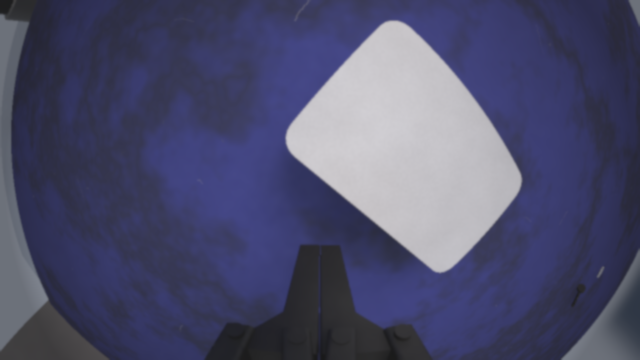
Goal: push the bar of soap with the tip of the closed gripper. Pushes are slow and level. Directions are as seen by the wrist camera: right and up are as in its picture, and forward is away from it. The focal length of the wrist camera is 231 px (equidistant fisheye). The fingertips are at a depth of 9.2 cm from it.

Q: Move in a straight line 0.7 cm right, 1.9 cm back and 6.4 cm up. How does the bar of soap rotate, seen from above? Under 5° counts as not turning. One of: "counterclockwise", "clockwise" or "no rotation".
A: clockwise

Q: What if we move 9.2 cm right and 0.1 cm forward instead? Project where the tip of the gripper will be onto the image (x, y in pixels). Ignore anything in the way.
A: [495, 244]

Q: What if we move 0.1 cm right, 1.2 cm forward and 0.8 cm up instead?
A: [322, 236]

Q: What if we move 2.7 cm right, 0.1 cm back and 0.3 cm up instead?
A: [383, 253]
